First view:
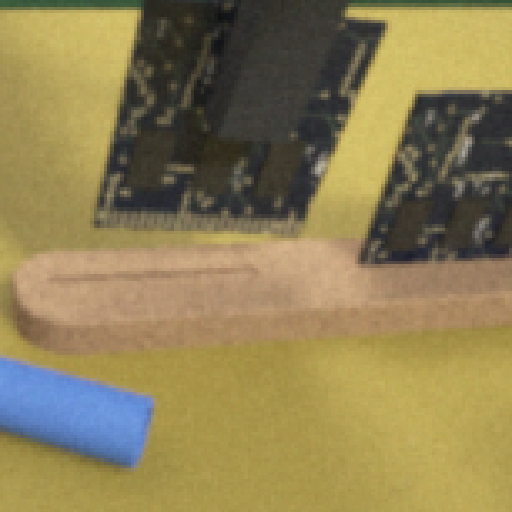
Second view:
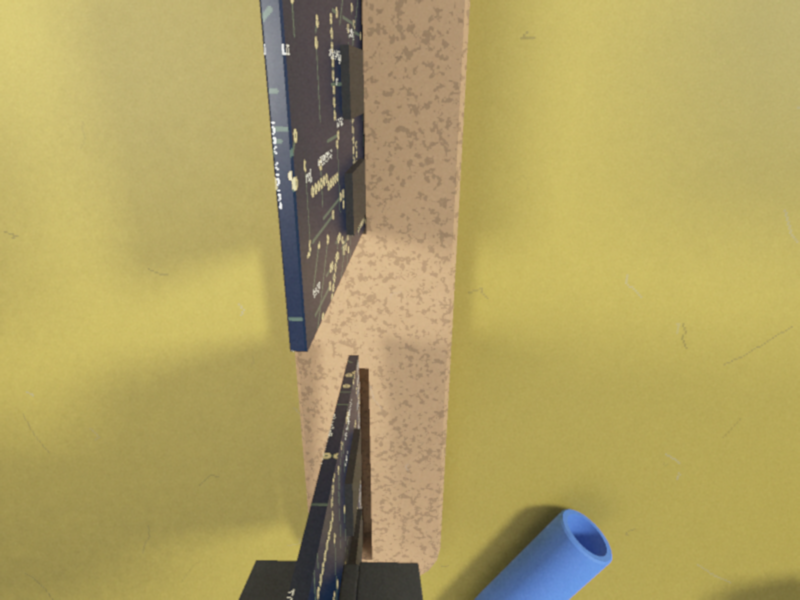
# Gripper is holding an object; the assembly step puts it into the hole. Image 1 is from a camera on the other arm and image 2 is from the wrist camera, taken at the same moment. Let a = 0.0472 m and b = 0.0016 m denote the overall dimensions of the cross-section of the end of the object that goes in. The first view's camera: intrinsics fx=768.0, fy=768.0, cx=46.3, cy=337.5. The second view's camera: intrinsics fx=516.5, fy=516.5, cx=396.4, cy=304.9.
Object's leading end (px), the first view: (198, 230)
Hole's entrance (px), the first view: (154, 274)
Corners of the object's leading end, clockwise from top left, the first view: (94, 223), (293, 232), (296, 236), (95, 227)
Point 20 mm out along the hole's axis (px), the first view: (168, 192)
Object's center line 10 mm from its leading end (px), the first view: (211, 188)
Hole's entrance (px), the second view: (364, 473)
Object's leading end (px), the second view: (356, 479)
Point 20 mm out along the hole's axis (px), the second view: (349, 558)
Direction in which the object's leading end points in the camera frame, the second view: [0.01, -0.31, 0.95]
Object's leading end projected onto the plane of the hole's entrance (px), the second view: (364, 439)
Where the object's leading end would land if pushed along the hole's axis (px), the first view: (190, 272)

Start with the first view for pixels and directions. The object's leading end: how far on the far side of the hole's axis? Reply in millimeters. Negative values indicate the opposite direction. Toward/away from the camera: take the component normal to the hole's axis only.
3.1

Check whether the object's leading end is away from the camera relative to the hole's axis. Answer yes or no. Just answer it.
Yes

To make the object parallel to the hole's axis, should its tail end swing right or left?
Left

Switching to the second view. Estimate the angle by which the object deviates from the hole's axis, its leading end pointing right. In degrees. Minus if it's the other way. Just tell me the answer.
-2.0
